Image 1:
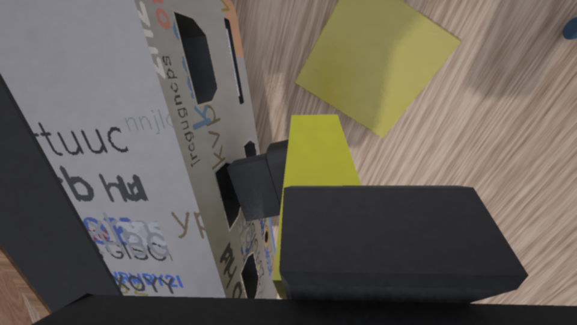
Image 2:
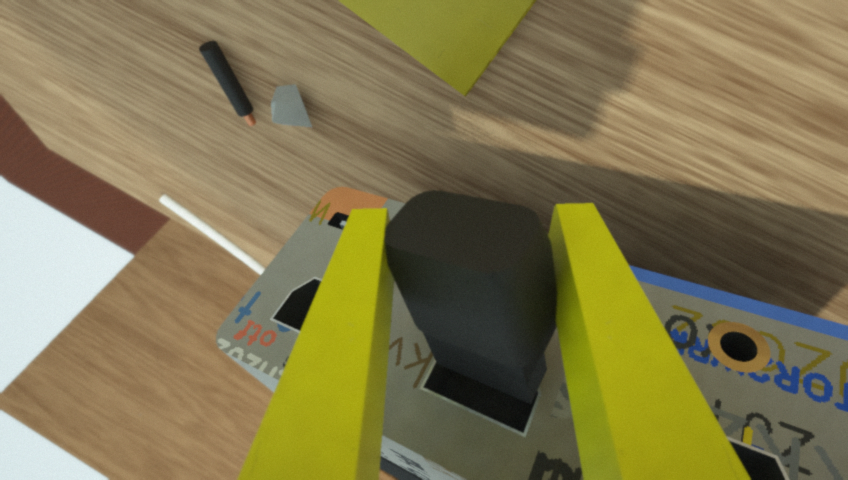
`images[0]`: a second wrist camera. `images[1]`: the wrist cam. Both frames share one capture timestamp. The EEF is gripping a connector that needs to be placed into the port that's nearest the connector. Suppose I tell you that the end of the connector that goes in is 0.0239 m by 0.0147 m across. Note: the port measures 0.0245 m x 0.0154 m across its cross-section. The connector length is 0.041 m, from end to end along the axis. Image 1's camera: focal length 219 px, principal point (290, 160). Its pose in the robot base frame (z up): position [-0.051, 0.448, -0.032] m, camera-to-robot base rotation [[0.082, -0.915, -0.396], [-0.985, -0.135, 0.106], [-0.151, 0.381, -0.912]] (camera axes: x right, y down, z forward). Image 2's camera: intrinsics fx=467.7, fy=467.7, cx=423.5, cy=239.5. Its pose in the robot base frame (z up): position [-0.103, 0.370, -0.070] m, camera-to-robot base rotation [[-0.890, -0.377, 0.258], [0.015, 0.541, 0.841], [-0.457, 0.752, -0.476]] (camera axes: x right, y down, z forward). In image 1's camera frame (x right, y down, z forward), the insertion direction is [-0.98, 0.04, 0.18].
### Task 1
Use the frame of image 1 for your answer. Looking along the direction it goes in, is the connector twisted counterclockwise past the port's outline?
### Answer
No.

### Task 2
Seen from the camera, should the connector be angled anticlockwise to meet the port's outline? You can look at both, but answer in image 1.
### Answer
Yes

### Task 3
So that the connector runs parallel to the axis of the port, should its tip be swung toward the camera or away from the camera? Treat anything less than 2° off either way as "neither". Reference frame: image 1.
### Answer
neither

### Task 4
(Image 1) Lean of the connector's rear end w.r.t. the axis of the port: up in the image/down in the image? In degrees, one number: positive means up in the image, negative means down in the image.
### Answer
10.2

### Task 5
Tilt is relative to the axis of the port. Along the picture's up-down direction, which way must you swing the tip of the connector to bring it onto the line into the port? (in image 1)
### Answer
Upward

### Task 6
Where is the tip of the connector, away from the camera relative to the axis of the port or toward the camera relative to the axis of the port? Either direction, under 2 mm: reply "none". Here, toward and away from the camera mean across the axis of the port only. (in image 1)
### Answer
Away

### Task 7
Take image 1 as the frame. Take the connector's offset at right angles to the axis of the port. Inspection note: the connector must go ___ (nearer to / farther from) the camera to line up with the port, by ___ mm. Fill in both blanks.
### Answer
Nearer to, 4.8 mm
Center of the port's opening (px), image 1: (231, 192)
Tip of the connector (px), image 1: (241, 187)
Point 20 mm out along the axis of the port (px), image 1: (279, 191)
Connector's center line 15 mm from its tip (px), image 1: (275, 180)
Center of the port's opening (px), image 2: (484, 378)
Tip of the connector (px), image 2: (495, 356)
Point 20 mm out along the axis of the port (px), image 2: (476, 341)
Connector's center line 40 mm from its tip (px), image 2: (459, 232)
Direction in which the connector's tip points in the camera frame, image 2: [0.26, 0.71, 0.66]
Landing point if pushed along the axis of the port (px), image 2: (496, 360)
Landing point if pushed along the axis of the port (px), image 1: (236, 187)

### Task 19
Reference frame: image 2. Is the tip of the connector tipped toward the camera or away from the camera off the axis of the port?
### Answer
Toward

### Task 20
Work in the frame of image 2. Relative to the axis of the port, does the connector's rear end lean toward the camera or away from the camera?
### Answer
Away

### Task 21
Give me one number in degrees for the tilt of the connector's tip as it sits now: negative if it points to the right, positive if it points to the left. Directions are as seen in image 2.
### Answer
-3.9°
